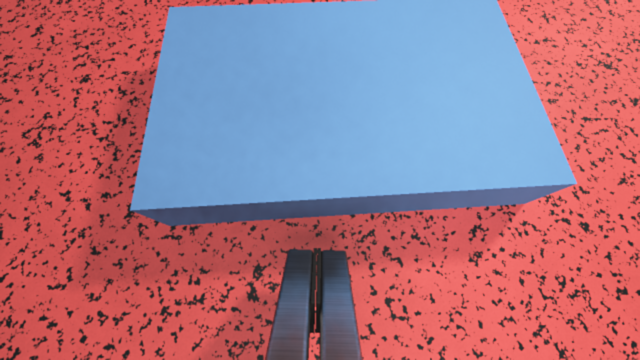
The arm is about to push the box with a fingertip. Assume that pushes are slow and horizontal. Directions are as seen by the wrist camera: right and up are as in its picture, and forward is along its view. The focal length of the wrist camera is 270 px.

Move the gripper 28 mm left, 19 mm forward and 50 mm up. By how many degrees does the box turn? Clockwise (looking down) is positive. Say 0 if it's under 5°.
20

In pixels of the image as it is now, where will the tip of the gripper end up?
(259, 143)

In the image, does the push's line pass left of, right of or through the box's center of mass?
Left of it
